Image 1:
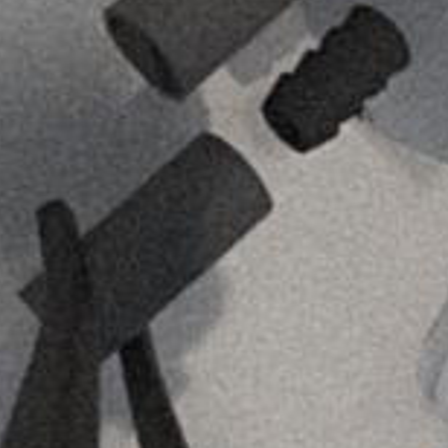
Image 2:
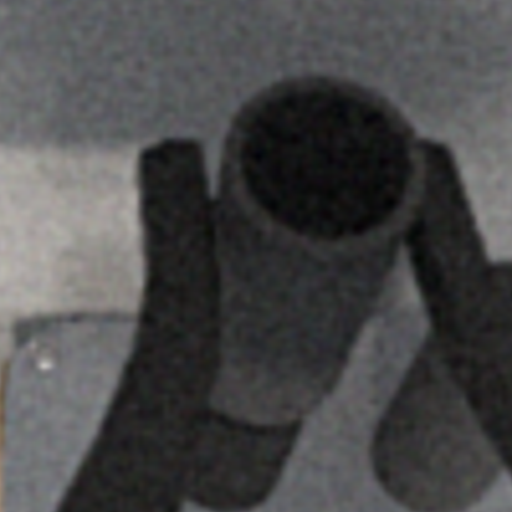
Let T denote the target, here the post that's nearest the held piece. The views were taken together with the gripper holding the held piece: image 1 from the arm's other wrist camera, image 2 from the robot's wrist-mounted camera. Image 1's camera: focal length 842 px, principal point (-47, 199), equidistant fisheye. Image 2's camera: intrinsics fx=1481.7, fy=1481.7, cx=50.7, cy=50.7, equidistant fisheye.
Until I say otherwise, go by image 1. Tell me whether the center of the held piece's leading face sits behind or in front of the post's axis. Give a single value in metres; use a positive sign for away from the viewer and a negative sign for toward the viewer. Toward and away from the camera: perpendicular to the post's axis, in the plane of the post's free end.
0.0000

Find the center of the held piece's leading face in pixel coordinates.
(236, 171)

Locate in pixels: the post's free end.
(284, 128)

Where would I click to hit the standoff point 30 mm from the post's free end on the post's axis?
(155, 245)

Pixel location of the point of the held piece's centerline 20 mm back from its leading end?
(148, 250)

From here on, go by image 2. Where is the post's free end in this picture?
(251, 389)

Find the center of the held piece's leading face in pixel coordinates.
(264, 350)

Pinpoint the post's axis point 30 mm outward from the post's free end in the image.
(287, 275)

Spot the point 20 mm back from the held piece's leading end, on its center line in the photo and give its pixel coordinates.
(291, 269)

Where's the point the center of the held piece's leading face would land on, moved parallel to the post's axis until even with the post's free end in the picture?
(251, 389)

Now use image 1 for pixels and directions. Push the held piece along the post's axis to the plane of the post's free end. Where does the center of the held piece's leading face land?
(284, 127)

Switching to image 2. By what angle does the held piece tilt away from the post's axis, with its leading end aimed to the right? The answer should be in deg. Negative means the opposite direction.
0

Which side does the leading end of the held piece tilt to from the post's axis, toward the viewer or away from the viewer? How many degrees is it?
0°
